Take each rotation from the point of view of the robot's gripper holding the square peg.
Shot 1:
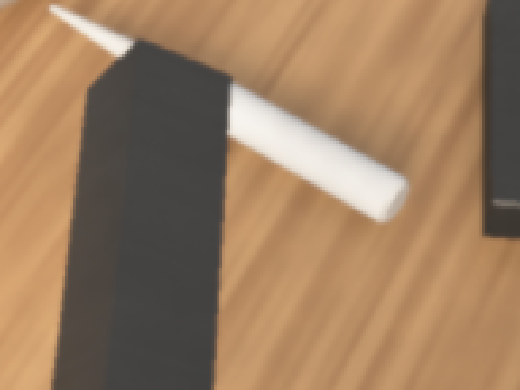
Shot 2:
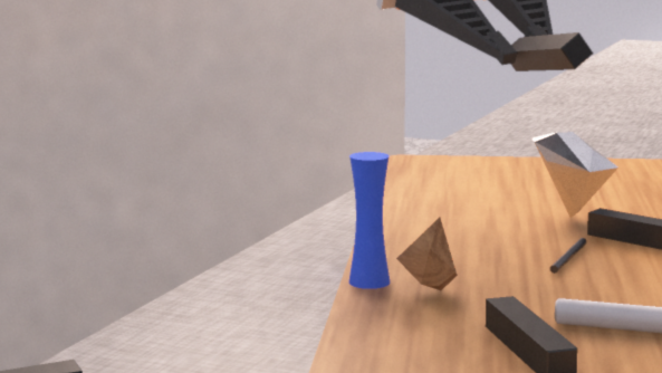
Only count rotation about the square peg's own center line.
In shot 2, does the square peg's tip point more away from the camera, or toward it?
Toward

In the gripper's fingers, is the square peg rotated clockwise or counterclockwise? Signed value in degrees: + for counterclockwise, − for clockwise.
-29
